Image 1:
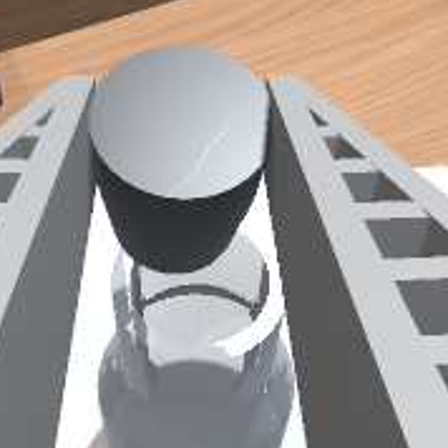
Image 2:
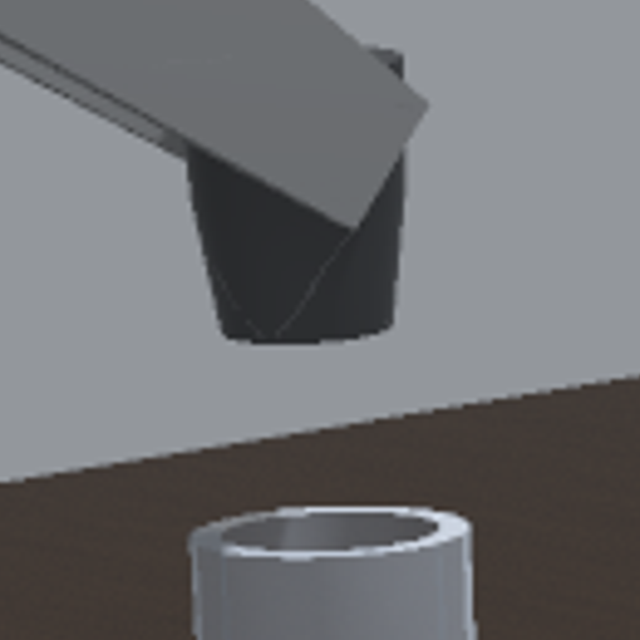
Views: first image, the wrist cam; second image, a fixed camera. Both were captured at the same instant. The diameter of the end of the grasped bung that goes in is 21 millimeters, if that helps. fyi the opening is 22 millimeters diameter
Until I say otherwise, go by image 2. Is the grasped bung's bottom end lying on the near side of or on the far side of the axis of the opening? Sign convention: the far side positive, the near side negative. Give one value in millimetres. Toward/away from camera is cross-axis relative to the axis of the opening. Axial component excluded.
4
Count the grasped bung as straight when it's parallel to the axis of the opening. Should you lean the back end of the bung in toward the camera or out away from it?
away
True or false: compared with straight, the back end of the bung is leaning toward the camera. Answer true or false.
true
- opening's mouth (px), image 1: (199, 280)
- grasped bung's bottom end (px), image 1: (173, 219)
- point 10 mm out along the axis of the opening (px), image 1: (200, 251)
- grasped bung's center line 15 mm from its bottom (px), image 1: (178, 165)
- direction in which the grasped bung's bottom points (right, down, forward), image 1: [-0.05, 0.67, 0.74]
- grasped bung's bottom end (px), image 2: (307, 328)
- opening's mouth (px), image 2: (330, 531)
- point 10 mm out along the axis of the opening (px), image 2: (324, 431)
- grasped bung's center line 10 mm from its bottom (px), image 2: (300, 227)
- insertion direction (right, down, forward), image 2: [0.02, 0.96, 0.28]
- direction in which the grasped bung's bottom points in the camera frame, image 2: [0.03, 0.94, 0.33]
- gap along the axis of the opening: 20 mm
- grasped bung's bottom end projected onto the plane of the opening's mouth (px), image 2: (317, 525)
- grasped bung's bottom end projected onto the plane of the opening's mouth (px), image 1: (174, 281)
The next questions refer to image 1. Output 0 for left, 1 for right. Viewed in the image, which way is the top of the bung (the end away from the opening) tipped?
1
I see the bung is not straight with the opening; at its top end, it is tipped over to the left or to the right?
It is tipped to the right.
